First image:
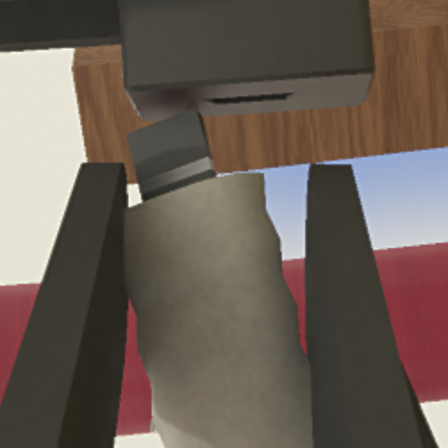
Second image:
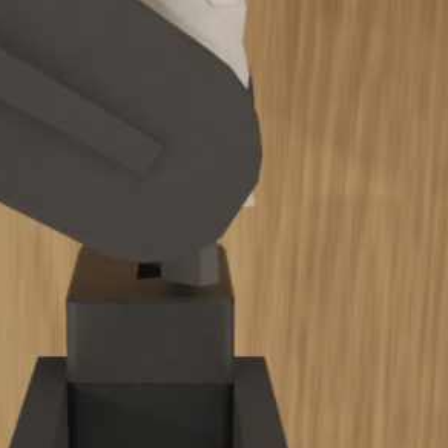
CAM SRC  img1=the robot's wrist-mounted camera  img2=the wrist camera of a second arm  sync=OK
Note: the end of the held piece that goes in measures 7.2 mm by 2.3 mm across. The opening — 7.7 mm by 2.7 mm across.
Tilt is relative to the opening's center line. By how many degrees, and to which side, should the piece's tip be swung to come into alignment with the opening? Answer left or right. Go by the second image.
3 degrees, left

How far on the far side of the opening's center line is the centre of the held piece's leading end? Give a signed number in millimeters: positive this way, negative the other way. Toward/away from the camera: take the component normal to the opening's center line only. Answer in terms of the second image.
-7.3

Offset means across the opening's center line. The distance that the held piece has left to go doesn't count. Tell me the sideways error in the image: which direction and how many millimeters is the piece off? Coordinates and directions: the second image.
Right, 3.7 mm

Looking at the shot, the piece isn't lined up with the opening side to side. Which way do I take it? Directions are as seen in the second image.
Left

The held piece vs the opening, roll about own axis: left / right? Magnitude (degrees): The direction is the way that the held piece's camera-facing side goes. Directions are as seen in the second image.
right, 28°

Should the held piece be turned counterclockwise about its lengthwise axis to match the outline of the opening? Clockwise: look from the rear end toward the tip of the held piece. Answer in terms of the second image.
no

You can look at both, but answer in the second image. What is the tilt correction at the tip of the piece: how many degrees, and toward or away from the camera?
10° away from the camera

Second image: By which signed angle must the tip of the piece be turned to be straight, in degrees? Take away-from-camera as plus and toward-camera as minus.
+10°

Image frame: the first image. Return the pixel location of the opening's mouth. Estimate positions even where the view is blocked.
[251, 98]

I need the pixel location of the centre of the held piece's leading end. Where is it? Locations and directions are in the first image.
[168, 121]

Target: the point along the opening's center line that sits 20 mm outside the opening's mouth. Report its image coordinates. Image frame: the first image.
[270, 346]

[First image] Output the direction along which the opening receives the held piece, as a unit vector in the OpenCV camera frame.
[-0.07, -0.97, 0.25]

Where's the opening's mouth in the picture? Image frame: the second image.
[151, 268]

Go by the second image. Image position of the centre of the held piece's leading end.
[192, 282]

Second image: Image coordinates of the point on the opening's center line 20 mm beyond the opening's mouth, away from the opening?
[150, 54]

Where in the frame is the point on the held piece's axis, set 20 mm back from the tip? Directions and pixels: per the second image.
[181, 54]

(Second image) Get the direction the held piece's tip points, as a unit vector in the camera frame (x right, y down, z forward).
[0.05, 1.00, 0.07]

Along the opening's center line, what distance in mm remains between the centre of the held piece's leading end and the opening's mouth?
0.7 mm

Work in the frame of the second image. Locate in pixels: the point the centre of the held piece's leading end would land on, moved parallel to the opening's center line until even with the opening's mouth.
[192, 289]

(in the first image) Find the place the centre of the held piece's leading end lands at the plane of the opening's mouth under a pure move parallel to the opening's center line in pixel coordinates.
[167, 113]
